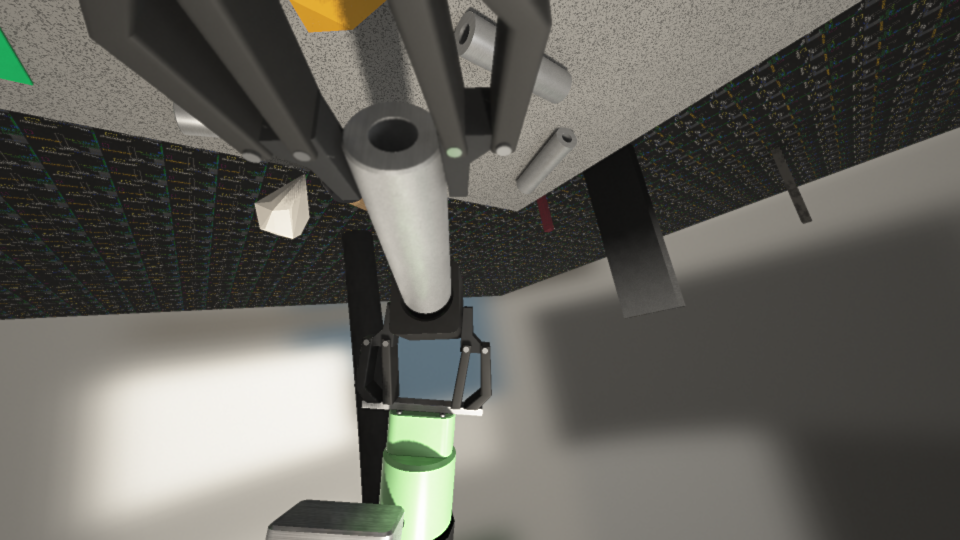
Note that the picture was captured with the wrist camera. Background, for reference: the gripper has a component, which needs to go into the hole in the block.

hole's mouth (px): (426, 294)
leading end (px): (426, 290)
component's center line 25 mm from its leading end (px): (423, 275)
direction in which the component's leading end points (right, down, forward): [-0.08, 0.43, 0.90]
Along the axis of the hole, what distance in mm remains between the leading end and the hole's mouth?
Hard to tell at this size: probably 0 to 26 mm. A closer look would settle it.
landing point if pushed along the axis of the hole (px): (429, 294)
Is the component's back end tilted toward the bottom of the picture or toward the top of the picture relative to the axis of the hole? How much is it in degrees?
10° up
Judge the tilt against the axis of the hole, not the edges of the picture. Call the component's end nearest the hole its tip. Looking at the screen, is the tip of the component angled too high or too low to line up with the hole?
Too low
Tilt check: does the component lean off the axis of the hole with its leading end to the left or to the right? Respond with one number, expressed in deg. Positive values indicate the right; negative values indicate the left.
-5
